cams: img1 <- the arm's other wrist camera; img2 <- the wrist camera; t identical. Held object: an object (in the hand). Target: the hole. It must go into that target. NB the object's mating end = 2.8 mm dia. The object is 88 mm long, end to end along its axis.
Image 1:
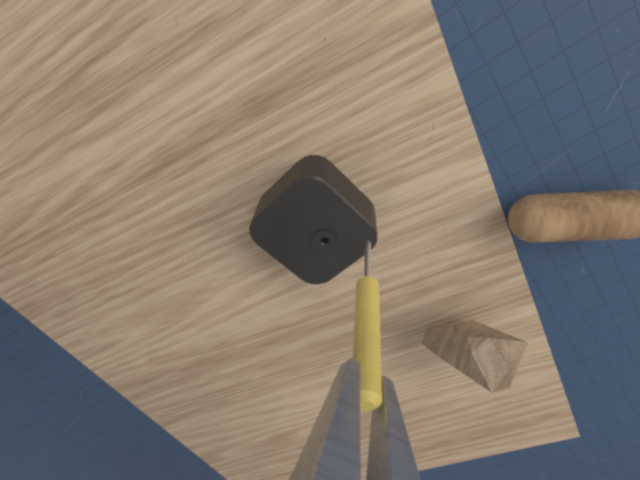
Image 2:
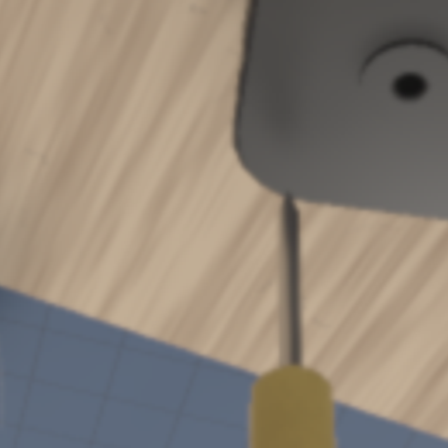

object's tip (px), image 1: (368, 239)
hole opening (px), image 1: (324, 241)
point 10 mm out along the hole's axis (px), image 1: (323, 253)
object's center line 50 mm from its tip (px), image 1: (367, 314)
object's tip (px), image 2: (288, 191)
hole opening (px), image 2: (409, 87)
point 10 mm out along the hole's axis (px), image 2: (411, 140)
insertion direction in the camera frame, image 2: [0.10, -0.72, 0.69]
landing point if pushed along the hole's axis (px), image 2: (288, 179)
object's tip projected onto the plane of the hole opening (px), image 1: (367, 236)
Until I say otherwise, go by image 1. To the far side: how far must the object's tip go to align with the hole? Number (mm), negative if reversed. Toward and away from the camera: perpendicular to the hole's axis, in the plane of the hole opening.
2.7
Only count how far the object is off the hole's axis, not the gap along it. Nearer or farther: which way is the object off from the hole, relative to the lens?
Nearer
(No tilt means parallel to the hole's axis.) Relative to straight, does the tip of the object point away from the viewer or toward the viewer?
away
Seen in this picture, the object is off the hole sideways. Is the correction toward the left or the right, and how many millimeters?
Toward the left, 19.9 mm
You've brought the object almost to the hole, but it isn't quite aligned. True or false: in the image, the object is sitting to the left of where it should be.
False
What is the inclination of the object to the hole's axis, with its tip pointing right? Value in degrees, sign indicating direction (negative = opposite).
2
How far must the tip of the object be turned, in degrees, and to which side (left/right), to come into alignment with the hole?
2 degrees, left
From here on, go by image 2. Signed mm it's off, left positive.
14.3 mm
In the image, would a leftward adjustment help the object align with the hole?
No
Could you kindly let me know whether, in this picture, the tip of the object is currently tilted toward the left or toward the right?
The tip is tilted toward the left.
